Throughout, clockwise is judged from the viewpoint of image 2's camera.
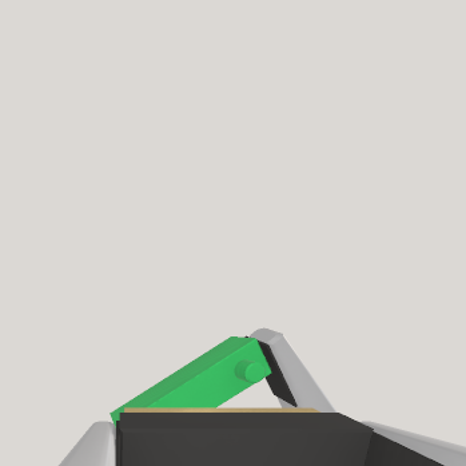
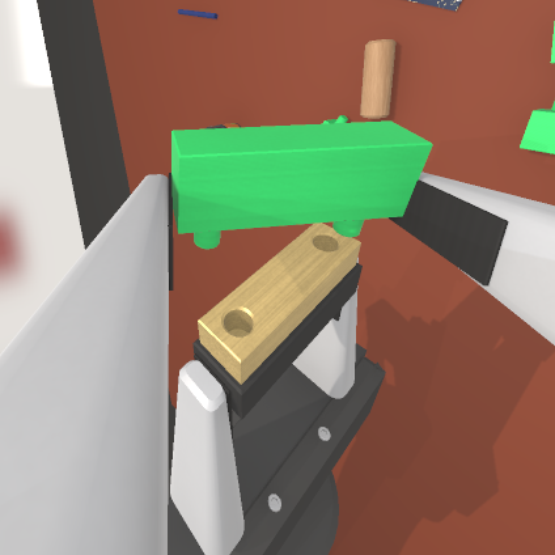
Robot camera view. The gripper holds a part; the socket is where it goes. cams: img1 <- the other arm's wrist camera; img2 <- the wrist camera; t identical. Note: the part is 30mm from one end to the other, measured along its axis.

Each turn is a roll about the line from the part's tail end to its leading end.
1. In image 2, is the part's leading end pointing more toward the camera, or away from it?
away

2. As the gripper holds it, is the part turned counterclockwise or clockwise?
counterclockwise

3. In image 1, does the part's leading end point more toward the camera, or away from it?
toward

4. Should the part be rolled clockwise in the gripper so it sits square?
yes
